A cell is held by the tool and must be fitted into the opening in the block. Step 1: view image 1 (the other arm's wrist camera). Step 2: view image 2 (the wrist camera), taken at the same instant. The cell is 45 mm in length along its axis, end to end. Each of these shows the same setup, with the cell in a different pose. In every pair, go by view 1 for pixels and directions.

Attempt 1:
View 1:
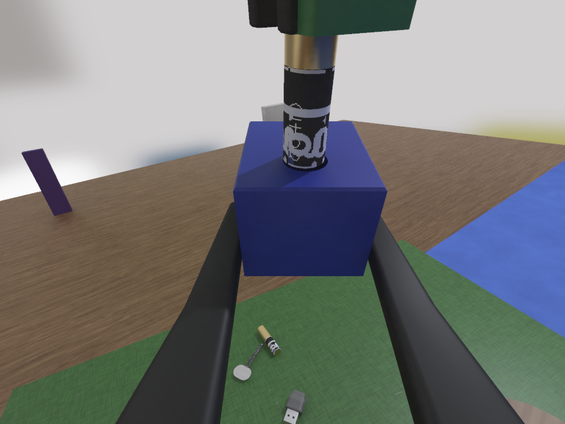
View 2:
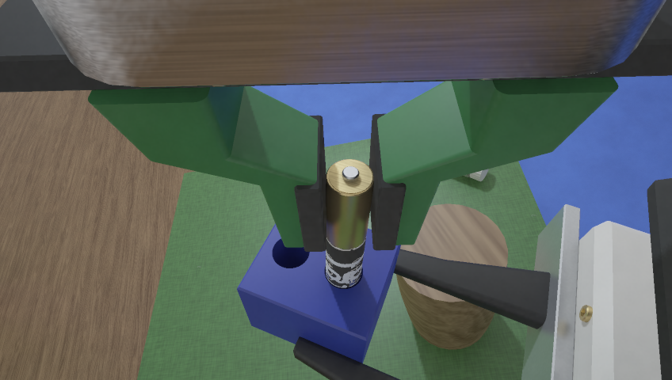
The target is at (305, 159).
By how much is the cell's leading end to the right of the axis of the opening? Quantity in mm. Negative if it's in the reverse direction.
-0.4
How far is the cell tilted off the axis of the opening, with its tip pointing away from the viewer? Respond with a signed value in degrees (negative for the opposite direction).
0
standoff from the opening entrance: 0.2 mm

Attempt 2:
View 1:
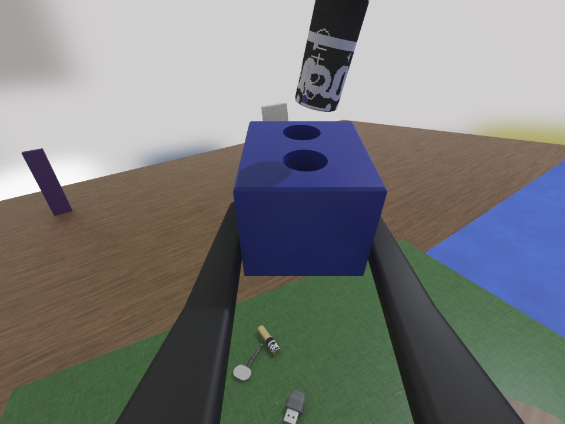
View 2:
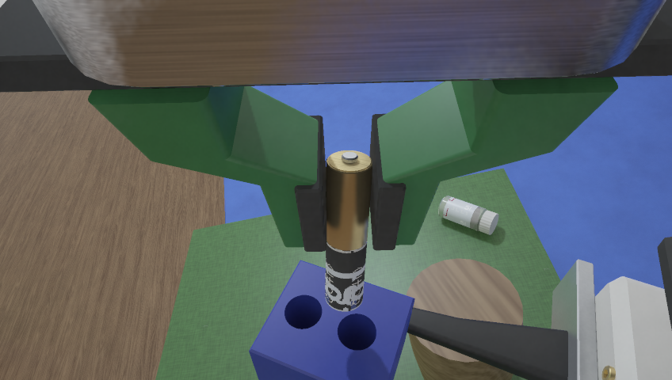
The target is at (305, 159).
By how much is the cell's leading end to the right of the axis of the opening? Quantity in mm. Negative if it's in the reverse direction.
1.7
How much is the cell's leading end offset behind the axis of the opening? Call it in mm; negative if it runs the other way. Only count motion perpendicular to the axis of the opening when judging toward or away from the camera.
5.2
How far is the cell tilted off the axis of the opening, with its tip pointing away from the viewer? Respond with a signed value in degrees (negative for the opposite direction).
-4
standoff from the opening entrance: 12.2 mm

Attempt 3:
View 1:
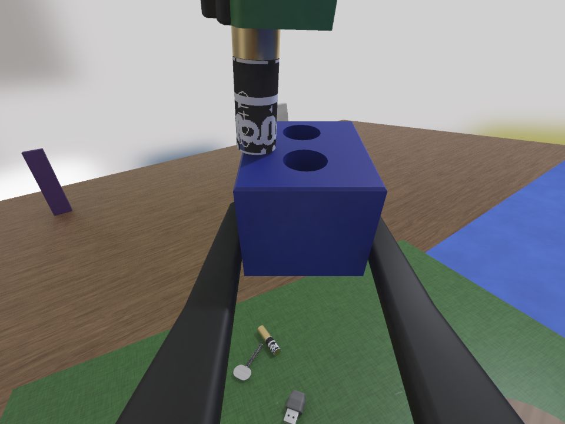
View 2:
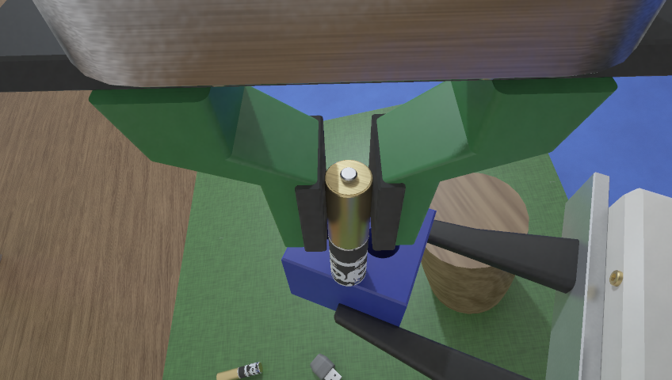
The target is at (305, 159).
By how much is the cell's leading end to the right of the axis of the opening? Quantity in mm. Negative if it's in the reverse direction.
-12.9
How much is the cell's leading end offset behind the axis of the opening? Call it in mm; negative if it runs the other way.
6.3
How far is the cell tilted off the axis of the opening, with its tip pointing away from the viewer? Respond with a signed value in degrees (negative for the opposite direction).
-2
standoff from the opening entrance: 0.4 mm
